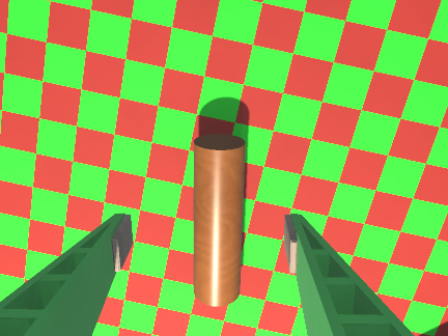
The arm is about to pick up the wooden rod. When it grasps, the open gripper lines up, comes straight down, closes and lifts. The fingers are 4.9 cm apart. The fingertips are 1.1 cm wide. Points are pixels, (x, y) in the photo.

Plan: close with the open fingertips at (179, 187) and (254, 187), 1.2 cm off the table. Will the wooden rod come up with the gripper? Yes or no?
Yes
